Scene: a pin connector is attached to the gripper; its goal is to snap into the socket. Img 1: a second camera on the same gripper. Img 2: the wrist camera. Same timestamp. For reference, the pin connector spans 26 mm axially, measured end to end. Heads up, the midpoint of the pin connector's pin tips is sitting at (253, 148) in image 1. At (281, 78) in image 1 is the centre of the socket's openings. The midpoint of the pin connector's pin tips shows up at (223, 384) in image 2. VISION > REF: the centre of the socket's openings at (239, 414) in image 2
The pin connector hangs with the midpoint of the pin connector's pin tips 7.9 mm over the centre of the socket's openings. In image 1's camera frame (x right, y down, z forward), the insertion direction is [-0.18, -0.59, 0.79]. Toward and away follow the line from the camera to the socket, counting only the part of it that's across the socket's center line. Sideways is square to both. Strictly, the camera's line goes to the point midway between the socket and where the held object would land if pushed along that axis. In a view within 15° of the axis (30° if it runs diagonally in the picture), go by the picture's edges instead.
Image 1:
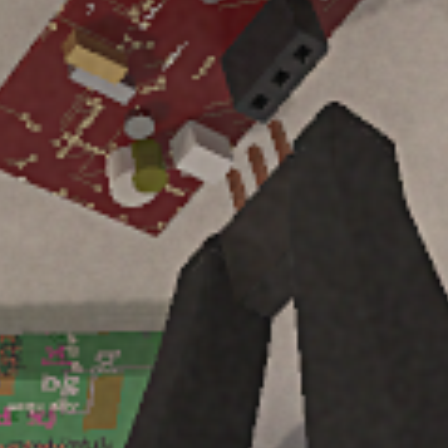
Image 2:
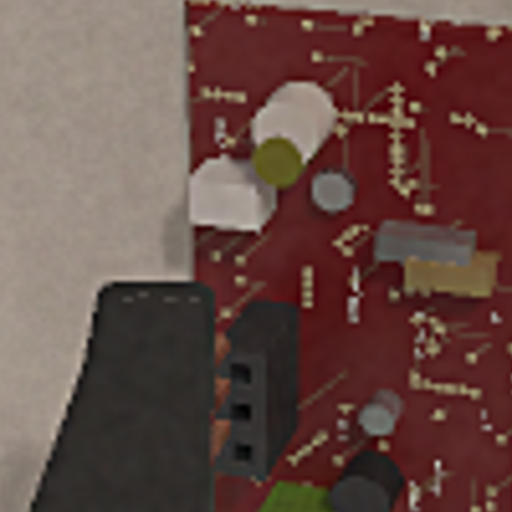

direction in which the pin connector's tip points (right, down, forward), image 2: [0.38, -0.42, 0.82]
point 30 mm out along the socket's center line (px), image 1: (329, 213)
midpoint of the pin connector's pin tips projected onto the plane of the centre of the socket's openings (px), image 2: (247, 351)

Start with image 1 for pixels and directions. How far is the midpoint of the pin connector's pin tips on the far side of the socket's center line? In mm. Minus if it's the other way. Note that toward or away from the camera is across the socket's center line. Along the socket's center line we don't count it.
+4.3

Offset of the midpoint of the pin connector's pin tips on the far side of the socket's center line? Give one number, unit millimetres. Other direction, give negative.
+4.3
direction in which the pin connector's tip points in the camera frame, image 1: [-0.19, -0.58, 0.79]
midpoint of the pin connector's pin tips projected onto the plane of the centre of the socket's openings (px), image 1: (243, 115)

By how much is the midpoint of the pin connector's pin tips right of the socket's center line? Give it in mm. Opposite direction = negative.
-7.1
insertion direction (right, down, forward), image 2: [0.38, -0.41, 0.83]
